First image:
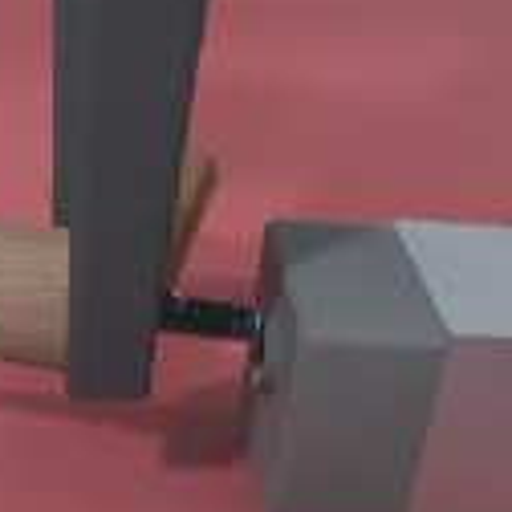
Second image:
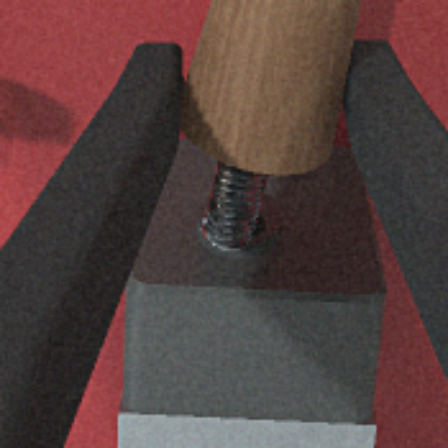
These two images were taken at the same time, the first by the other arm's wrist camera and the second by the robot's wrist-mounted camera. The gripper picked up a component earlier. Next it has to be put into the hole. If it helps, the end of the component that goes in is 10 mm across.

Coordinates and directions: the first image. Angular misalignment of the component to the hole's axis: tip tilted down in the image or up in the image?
Down
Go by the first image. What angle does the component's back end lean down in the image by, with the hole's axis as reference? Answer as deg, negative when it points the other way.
-5.3
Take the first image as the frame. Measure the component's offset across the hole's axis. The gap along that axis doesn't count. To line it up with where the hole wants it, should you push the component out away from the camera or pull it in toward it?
Push out
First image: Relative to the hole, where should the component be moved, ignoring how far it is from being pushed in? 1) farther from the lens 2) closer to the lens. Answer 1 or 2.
1
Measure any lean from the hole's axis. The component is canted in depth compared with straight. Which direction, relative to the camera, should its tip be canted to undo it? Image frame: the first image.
Away from the camera
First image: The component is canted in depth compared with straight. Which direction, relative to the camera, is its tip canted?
Toward the camera
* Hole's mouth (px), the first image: (257, 350)
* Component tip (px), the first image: (259, 326)
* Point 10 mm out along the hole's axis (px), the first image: (207, 348)
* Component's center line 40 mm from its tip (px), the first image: (51, 298)
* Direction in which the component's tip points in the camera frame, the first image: [0.99, 0.13, 0.10]
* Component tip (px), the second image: (226, 234)
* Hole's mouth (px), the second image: (239, 217)
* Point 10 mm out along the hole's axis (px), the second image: (242, 173)
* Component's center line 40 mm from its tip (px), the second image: (274, 48)
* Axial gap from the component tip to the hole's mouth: 0.9 mm
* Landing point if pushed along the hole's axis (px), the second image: (225, 238)
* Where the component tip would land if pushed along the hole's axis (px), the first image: (263, 326)
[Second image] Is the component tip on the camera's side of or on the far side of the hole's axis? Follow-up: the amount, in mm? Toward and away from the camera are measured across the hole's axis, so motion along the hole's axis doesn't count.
Camera's side, 6.9 mm
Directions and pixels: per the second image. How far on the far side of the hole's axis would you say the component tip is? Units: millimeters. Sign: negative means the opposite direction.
-6.9
